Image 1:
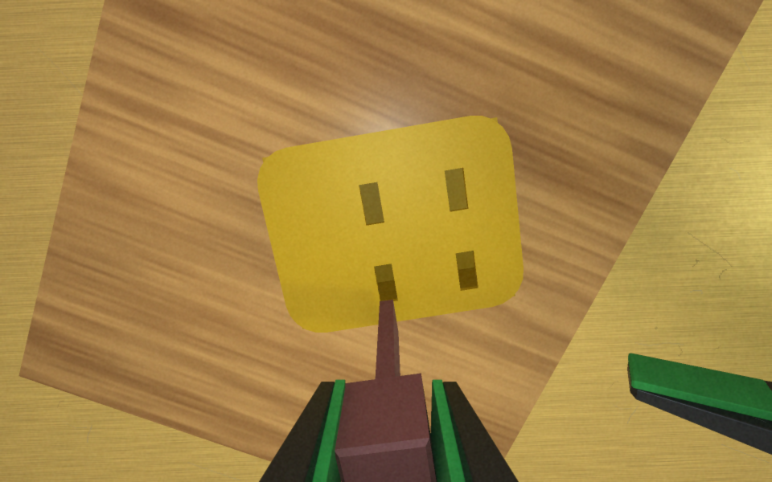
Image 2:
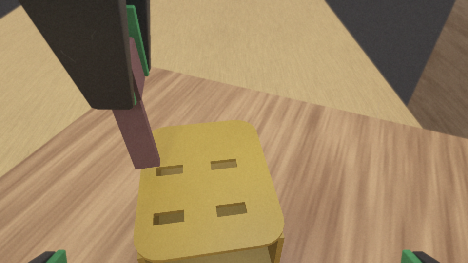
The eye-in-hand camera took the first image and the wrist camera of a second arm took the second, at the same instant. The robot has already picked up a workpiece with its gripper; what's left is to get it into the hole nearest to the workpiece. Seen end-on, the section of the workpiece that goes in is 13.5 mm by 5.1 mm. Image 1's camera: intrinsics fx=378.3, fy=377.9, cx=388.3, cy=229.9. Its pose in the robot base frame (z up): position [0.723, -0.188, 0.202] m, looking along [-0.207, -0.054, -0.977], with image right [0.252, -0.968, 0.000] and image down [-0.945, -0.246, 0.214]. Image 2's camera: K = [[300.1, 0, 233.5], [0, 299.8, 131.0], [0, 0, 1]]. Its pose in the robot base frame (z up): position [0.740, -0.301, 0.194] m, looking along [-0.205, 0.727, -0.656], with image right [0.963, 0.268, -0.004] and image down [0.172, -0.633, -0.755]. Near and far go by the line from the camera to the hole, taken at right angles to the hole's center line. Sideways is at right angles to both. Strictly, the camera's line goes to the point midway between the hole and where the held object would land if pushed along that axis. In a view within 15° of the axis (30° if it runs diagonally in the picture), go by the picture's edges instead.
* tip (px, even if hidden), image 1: [389, 315]
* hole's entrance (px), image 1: [385, 283]
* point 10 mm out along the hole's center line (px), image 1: [385, 293]
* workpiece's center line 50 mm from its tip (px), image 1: [388, 410]
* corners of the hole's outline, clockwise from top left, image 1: [373, 266], [391, 263], [397, 300], [380, 303]
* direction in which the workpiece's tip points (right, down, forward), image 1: [0.00, -0.26, 0.97]
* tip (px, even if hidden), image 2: [148, 165]
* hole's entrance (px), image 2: [169, 170]
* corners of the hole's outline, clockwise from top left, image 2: [156, 167], [182, 164], [182, 173], [155, 176]
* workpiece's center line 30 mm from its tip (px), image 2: [134, 124]
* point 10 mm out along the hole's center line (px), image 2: [166, 158]
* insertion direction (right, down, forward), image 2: [0.00, 0.75, 0.66]
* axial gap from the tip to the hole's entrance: 5.1 mm
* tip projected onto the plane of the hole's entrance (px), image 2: [150, 171]
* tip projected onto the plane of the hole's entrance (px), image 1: [389, 309]

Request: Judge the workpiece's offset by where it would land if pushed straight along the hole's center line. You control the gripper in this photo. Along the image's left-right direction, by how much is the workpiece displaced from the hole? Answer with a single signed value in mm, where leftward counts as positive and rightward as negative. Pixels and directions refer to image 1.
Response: -1.3 mm

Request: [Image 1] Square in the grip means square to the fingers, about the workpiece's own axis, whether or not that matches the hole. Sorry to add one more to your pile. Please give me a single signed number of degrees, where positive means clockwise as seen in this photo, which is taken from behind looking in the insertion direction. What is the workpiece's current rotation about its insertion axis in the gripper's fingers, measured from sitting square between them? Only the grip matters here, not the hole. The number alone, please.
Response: -8.9

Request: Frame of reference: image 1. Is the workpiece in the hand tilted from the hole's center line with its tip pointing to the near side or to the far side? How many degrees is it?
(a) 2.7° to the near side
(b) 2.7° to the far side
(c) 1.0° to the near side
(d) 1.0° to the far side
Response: a

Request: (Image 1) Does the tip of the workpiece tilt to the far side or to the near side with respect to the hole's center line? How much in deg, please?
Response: near side, 2.7°

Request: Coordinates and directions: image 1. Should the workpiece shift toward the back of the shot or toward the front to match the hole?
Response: Toward the front

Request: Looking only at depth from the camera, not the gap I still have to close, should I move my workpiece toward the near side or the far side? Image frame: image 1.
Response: Toward the near side.
